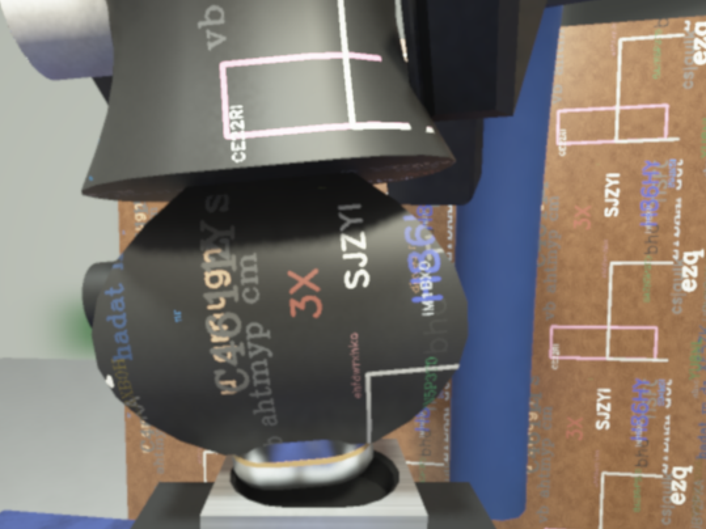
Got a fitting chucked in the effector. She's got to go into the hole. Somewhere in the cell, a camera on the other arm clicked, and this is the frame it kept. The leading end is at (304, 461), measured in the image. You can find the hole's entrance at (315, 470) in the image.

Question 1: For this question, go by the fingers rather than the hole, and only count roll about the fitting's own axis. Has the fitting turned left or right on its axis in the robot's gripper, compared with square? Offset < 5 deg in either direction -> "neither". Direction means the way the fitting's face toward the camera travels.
Right
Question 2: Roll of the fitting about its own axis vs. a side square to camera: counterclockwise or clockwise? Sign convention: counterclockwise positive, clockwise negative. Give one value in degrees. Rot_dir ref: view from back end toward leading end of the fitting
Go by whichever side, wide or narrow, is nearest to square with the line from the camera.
-5.4
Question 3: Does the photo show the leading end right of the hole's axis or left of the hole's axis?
Left
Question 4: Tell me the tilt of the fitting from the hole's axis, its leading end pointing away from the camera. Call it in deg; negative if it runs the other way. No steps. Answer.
2.0
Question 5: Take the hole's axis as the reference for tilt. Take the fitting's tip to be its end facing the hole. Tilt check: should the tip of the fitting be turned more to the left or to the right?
left
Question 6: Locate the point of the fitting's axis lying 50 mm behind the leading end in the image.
(275, 193)
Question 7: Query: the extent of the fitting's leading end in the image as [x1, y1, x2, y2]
[238, 437, 369, 489]
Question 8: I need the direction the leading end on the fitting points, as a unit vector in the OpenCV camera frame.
[0.09, 0.98, 0.19]
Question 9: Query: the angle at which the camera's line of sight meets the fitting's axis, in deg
60.3 deg
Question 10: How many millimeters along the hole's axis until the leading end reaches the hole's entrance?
1.9 mm
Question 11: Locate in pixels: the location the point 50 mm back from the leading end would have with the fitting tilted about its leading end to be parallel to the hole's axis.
(305, 193)
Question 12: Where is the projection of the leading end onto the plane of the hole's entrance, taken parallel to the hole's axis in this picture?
(304, 470)
